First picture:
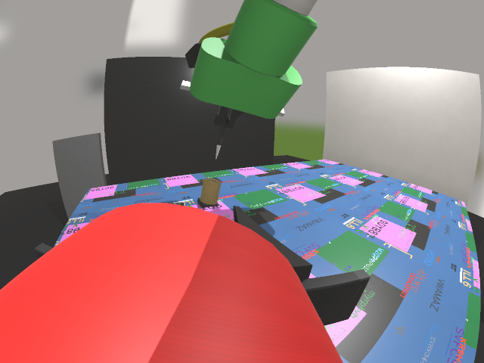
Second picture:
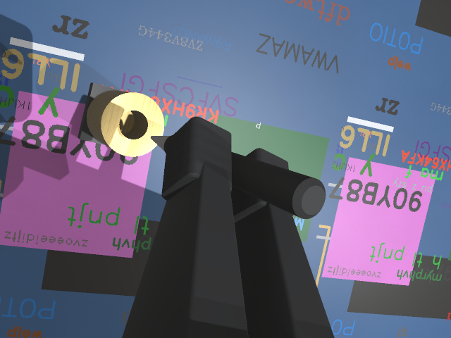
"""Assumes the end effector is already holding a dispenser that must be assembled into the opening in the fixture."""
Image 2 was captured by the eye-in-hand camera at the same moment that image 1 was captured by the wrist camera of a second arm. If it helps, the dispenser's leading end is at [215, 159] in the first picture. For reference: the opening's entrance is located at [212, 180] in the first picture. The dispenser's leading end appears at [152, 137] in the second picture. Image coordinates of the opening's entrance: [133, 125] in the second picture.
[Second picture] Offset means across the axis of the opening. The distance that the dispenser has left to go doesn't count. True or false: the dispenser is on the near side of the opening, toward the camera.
True
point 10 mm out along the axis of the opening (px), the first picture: [214, 173]
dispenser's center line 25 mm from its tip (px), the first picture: [219, 141]
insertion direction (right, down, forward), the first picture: [-0.23, 0.96, 0.19]
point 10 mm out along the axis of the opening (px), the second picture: [141, 127]
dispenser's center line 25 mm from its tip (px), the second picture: [180, 148]
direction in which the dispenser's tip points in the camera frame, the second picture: [-0.47, -0.19, 0.86]
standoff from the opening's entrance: 31.4 mm
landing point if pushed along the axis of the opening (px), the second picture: [127, 127]
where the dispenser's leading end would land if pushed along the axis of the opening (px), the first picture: [211, 180]
